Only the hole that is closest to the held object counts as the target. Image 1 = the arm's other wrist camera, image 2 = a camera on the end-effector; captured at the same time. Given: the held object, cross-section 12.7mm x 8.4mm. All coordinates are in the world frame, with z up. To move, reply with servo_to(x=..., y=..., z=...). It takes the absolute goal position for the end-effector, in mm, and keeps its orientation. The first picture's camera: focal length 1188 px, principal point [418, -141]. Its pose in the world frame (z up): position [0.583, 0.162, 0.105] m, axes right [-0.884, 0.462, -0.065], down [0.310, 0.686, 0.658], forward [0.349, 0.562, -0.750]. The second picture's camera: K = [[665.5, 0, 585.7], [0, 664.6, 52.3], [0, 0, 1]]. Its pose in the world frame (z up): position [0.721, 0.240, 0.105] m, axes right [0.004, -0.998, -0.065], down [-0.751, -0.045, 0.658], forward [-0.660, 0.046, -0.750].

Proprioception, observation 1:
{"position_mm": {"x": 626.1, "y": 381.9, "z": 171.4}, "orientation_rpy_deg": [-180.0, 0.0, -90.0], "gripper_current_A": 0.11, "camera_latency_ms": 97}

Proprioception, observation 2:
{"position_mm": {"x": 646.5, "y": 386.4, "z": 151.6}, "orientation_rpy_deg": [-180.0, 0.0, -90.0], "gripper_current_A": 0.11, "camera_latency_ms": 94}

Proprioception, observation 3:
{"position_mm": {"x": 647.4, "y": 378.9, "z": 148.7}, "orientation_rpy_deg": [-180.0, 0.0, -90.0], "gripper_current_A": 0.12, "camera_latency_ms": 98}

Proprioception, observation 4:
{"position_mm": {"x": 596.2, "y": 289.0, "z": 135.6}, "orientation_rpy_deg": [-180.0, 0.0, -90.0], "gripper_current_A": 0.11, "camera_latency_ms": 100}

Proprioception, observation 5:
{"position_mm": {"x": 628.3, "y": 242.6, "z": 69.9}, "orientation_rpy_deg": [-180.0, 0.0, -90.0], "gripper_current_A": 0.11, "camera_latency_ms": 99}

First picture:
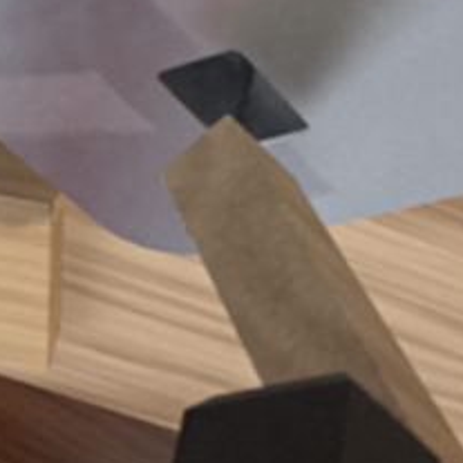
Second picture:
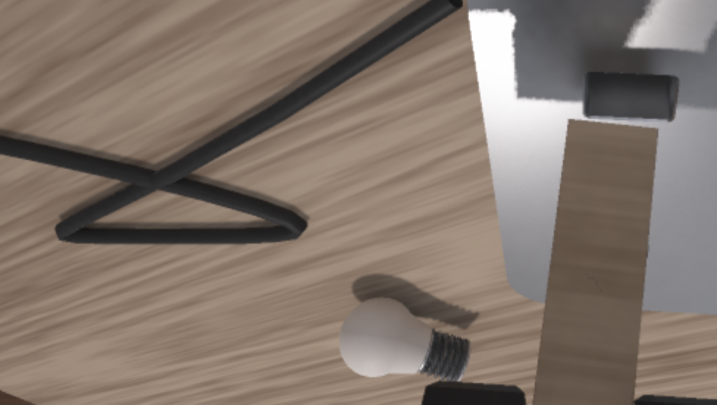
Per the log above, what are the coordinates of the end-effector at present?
{"x": 628.3, "y": 242.6, "z": 69.9}
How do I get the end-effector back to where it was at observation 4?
servo_to(x=596.2, y=289.0, z=135.6)
